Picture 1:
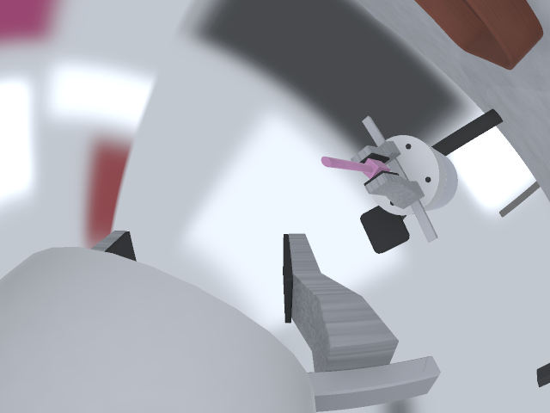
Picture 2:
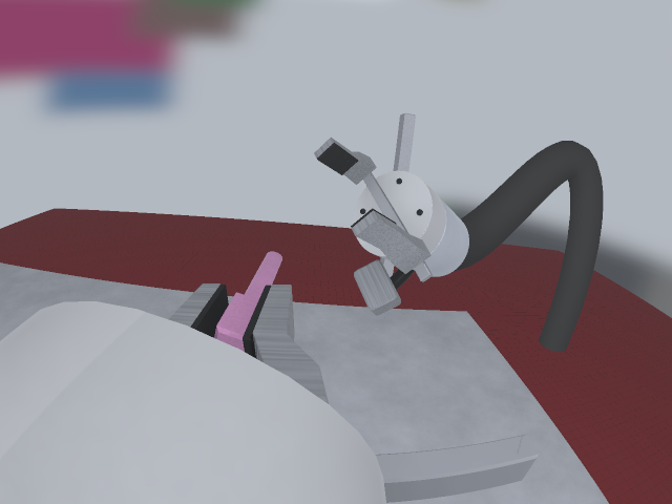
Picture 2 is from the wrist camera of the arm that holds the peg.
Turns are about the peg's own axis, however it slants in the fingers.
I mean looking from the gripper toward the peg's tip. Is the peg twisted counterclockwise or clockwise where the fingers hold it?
Clockwise
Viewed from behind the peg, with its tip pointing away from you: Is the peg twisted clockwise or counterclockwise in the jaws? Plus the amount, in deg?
20° clockwise
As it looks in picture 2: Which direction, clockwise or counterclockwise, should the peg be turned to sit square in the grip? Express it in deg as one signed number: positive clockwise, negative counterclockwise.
-20
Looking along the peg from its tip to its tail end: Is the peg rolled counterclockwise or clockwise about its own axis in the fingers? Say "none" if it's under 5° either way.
Counterclockwise
